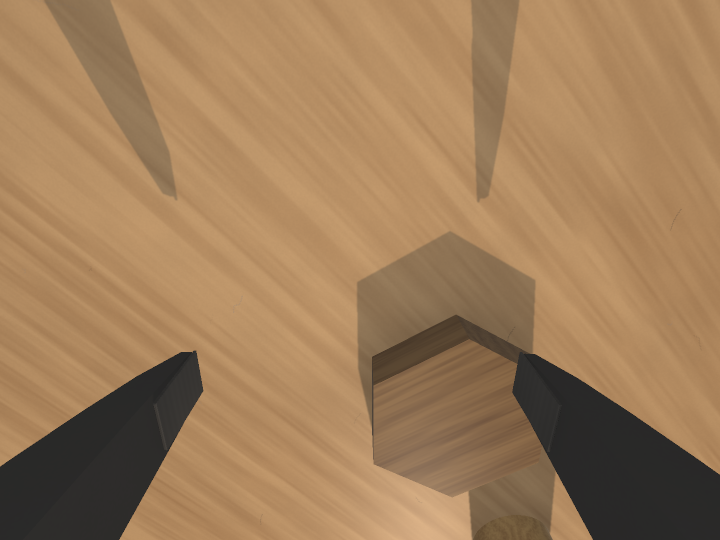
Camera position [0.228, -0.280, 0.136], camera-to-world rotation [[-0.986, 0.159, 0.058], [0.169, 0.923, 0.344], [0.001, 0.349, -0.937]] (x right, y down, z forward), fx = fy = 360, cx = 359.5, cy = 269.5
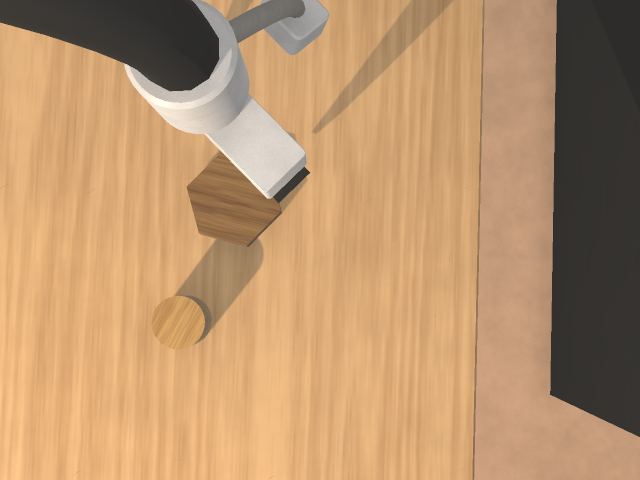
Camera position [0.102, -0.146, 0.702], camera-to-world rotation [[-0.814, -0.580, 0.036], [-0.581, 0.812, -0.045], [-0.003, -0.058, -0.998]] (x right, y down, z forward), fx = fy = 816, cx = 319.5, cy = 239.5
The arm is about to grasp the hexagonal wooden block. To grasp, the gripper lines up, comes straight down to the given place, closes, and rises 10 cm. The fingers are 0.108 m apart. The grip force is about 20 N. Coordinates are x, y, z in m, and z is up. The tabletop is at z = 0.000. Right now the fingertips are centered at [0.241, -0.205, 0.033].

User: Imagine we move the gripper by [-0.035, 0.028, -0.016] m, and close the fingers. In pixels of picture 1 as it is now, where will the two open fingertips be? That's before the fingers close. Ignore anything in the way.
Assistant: [322, 390] and [589, 392]

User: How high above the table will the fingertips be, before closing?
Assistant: 0.017 m

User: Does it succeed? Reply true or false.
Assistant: true

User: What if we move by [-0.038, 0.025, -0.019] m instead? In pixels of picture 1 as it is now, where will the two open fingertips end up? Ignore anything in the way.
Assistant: [329, 378] and [592, 379]

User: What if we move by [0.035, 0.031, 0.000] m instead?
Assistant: [137, 452] and [423, 453]
